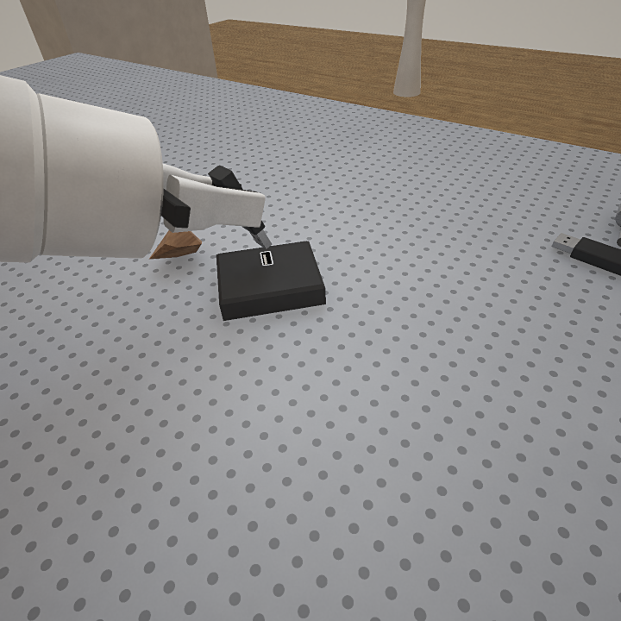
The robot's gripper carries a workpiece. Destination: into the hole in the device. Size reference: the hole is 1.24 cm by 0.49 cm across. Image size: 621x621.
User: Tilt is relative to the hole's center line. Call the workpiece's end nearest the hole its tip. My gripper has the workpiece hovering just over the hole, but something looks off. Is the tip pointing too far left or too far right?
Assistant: Too far right.
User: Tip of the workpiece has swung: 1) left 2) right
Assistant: 2
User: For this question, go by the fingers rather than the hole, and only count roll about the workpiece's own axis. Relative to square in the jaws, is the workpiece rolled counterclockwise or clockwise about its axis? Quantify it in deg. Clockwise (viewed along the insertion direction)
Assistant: 0°
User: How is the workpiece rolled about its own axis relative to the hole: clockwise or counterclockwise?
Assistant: counterclockwise
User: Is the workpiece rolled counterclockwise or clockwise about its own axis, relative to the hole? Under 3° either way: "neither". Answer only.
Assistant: counterclockwise
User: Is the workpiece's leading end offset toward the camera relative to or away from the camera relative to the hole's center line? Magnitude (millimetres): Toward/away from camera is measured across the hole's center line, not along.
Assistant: 3.3 mm toward
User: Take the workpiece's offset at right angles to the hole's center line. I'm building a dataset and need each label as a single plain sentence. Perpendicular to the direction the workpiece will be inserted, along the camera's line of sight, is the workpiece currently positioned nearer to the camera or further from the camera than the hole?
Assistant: It is positioned nearer to the camera.
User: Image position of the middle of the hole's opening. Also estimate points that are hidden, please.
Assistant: (266, 258)
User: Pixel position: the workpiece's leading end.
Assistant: (264, 243)
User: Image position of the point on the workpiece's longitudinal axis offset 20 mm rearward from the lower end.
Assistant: (246, 215)
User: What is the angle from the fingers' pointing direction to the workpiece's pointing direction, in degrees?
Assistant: 46
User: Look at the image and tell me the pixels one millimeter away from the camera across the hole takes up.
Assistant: 1.0
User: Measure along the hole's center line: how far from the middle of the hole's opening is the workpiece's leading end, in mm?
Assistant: 12.4 mm
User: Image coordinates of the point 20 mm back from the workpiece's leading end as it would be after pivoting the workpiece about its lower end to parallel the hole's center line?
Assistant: (259, 211)
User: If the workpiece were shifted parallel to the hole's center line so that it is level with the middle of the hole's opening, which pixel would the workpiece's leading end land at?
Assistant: (266, 261)
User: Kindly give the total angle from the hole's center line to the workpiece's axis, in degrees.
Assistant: 21
